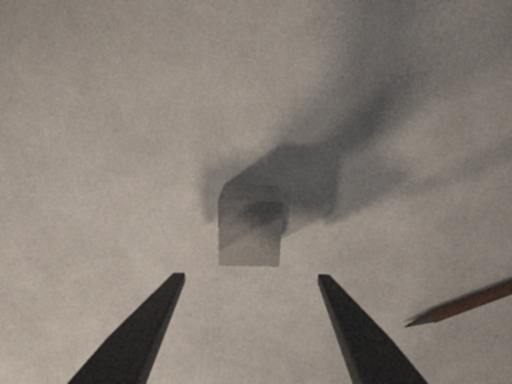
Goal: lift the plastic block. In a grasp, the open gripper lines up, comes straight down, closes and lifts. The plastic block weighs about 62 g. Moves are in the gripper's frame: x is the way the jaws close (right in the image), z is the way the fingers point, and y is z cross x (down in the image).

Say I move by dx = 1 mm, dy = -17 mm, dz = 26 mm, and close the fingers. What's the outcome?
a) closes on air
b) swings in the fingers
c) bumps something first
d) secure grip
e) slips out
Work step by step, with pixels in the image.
Open fingertips: [194, 233] and [313, 234]
Their height above the table: 26 mm
Way in: clear.
The fingers overlap it by 10 mm from their tips.
Width at the pads: 40 mm
Once gripped, the pads press on it head-on.
Weight: about 62 g
Center of mass: [250, 223], 4 mm horizontally from the middle of where it's gripped
The pads can hold that.
Answer: d

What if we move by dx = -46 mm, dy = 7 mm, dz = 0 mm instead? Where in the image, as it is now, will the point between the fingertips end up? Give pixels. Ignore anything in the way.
[177, 286]

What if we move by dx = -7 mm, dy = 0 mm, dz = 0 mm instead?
[240, 276]
